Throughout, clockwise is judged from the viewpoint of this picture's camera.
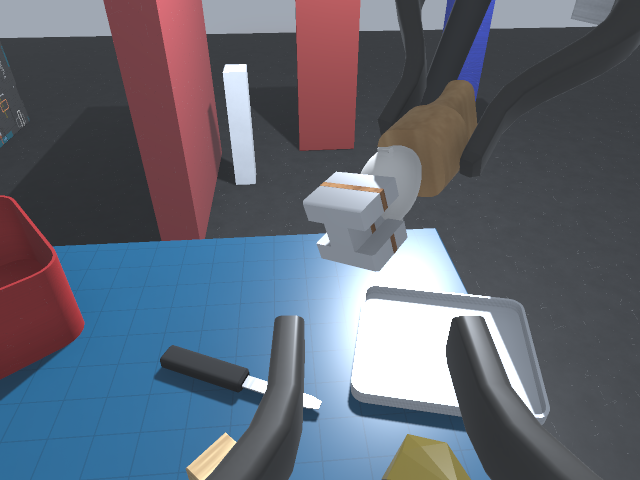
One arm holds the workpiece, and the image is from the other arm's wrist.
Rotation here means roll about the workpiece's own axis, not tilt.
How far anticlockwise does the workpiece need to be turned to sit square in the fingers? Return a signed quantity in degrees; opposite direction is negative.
-20
